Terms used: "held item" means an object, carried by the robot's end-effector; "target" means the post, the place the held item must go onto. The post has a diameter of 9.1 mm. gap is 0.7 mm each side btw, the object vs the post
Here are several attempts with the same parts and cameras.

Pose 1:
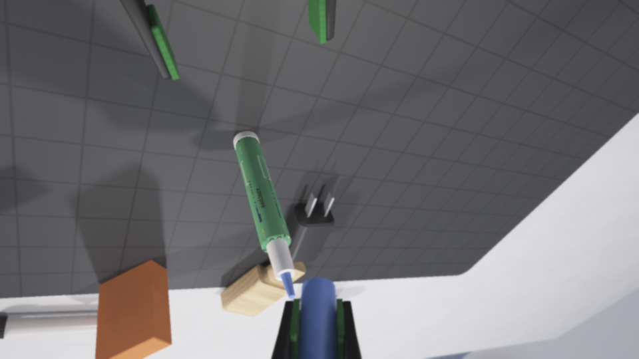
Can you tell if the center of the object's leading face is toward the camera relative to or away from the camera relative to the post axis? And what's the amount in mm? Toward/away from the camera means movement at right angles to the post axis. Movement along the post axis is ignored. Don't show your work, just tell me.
8.7 mm toward

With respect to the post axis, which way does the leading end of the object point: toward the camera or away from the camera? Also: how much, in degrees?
11° away

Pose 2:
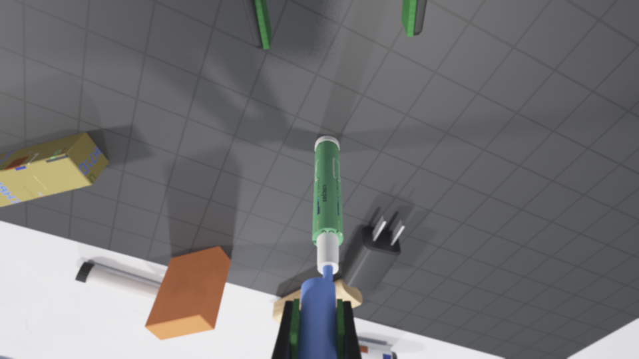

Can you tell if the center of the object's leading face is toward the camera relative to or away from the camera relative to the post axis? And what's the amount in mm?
1.8 mm toward

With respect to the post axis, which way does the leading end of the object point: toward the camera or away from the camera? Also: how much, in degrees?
0°

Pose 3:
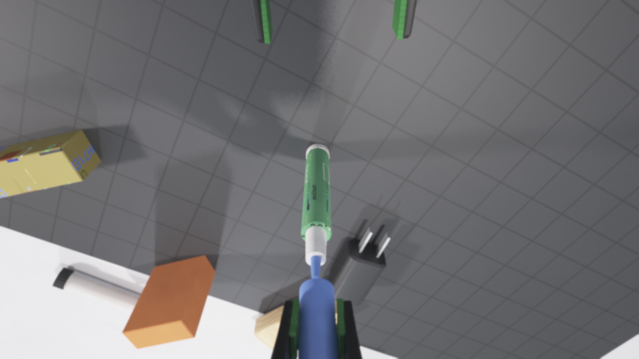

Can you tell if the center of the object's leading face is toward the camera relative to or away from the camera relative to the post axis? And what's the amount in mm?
1.7 mm away

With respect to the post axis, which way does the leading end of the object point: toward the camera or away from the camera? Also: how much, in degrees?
1° away
